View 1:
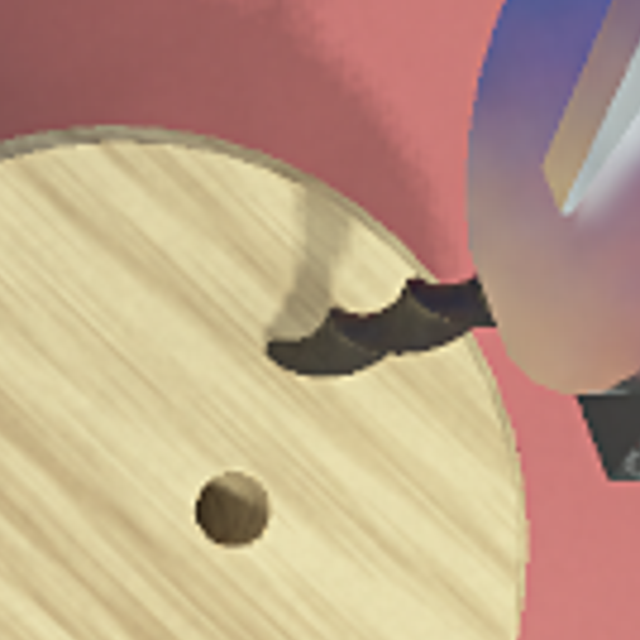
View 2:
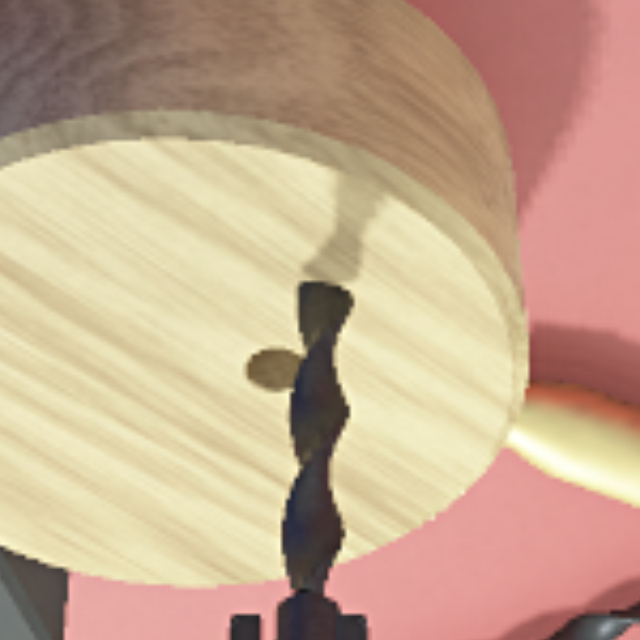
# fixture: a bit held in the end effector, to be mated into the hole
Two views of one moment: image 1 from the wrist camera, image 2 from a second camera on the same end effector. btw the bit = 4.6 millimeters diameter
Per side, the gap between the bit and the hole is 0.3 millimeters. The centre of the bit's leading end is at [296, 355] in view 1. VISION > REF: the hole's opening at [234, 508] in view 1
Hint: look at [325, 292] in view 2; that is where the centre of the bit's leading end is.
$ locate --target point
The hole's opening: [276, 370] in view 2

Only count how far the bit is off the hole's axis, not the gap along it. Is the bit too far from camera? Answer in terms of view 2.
No

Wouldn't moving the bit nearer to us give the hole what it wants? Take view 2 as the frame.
No

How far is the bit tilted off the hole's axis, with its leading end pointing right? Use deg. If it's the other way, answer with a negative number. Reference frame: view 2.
2

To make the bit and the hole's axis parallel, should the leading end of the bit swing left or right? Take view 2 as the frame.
left

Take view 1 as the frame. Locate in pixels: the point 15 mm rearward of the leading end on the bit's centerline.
[391, 323]

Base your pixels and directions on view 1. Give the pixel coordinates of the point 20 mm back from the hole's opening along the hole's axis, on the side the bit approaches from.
[368, 487]

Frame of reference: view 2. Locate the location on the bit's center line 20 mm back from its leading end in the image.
[315, 488]

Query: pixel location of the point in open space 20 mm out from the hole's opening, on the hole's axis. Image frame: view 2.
[274, 562]

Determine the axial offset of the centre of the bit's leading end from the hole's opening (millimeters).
1

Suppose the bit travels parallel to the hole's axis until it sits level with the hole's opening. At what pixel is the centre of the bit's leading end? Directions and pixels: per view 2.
[325, 282]

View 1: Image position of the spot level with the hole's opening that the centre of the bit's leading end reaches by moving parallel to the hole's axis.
[290, 357]
